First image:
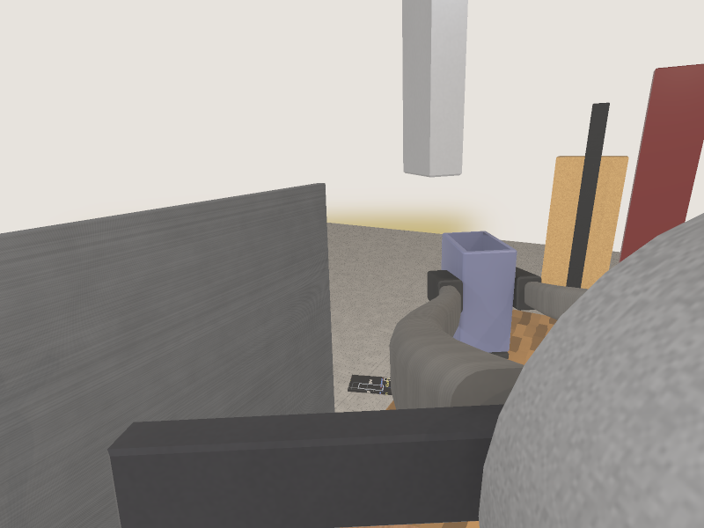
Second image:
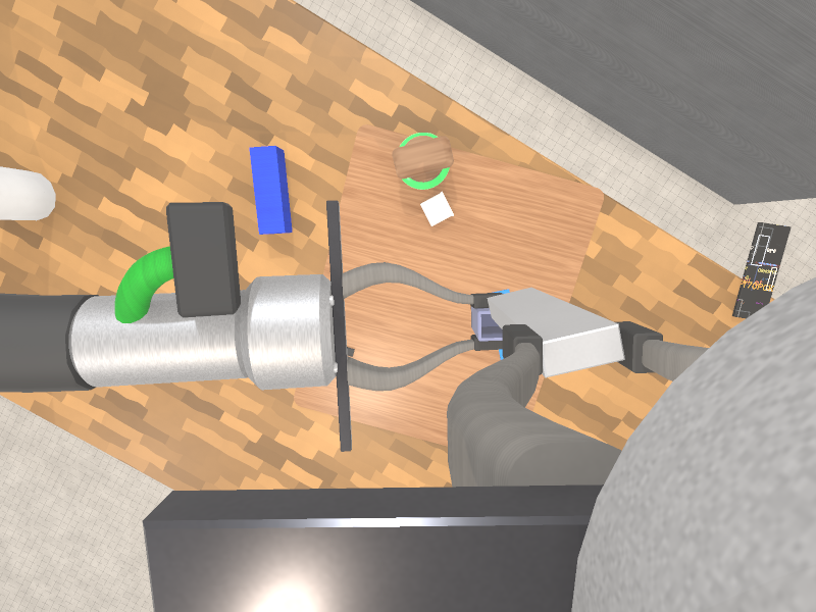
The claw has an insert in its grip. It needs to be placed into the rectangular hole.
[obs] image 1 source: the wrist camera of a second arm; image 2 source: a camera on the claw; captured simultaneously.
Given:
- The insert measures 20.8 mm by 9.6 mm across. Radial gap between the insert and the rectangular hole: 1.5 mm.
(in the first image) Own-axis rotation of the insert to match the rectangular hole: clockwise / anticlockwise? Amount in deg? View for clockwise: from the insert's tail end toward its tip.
12.0° clockwise
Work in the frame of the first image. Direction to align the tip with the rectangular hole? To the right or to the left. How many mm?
14.3 mm right
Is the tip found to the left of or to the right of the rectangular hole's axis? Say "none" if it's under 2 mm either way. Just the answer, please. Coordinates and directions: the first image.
left
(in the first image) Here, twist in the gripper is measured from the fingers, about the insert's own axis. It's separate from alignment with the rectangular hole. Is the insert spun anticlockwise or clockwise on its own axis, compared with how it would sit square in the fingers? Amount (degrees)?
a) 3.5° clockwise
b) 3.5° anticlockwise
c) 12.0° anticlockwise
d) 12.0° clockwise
c
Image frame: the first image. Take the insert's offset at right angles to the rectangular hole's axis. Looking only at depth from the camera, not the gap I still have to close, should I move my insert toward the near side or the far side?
Toward the far side.
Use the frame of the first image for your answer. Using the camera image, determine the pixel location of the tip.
(430, 174)
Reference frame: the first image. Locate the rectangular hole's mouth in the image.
(476, 240)
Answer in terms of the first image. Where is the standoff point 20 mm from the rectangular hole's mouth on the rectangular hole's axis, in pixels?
(479, 176)
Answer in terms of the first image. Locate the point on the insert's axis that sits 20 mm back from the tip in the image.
(431, 102)
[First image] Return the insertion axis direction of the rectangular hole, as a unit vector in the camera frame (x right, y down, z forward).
[0.05, 0.96, 0.29]
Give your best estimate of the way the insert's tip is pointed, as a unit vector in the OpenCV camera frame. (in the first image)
[0.05, 0.96, 0.29]
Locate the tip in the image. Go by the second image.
(511, 302)
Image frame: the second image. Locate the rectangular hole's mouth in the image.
(504, 325)
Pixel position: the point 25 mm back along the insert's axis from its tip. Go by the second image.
(522, 310)
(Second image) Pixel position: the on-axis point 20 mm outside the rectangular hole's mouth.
(511, 333)
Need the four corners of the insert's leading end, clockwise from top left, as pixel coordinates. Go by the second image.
(488, 298), (530, 288), (534, 306), (492, 316)
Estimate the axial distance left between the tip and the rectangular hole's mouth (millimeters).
21.4
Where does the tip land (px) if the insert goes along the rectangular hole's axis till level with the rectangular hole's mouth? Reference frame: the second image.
(503, 296)
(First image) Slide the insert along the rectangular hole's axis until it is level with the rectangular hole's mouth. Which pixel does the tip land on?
(429, 243)
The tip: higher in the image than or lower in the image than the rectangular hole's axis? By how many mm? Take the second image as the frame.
14.9 mm higher
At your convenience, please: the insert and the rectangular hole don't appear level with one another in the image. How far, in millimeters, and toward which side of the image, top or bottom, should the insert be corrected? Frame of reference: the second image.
Toward the bottom, 14.9 mm
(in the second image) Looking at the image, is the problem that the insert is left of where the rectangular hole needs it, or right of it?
It's left of it.
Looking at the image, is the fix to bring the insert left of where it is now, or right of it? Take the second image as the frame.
The fix is to bring it right.
